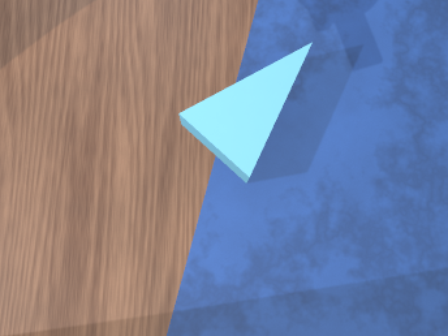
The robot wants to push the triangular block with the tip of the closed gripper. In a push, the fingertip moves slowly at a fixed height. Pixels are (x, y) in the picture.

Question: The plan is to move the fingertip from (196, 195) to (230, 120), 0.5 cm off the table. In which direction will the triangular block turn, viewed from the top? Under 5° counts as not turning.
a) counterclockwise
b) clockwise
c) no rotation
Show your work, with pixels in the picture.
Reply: In the picture, it goes mostly up.
The center of mass is at (246, 115).
The push's line passes left of the center of mass.
Pushing up, left of the center of mass, turns it clockwise.
Answer: b
